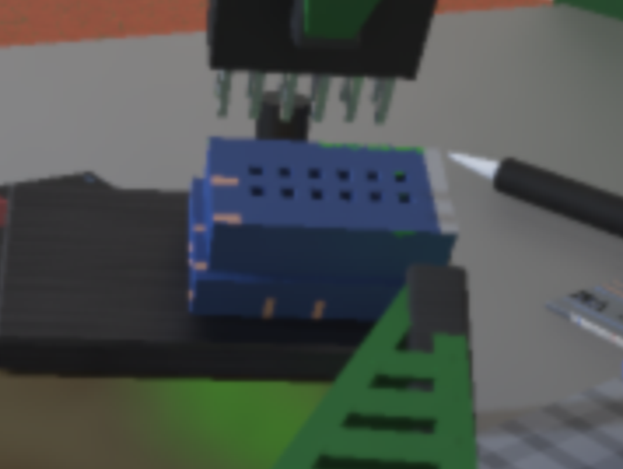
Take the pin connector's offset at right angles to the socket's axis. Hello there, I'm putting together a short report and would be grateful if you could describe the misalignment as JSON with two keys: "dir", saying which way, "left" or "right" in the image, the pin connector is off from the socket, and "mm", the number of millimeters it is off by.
{"dir": "left", "mm": 7.7}
